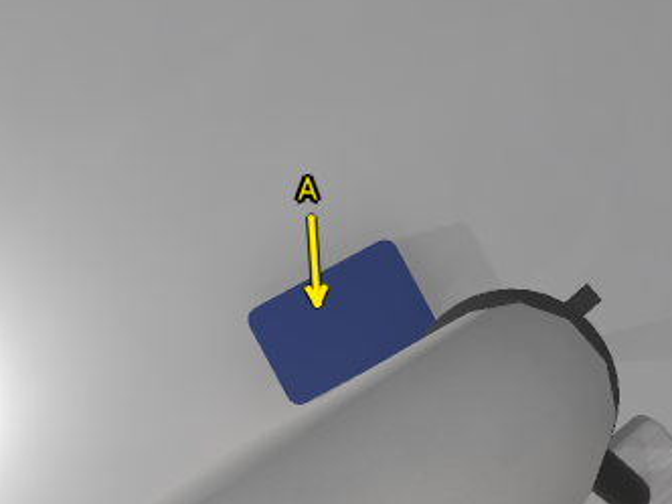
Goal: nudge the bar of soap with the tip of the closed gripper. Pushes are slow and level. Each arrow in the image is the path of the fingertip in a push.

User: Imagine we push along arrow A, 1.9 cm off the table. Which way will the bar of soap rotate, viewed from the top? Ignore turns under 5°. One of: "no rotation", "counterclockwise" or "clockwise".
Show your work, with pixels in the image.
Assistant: The push goes from [311, 217] to [317, 304].
In the image, it goes mostly down.
The center of mass is at [343, 321].
The push's line passes left of the center of mass.
Pushing down, left of the center of mass, turns it counterclockwise.
Answer: counterclockwise
